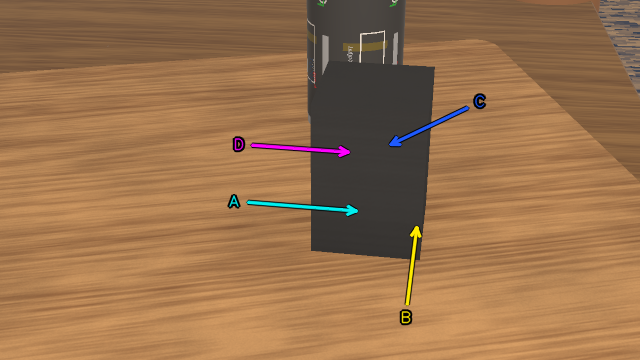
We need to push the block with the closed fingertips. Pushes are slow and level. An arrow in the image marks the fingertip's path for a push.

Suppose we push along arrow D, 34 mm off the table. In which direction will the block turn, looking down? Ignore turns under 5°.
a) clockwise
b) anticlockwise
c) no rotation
a
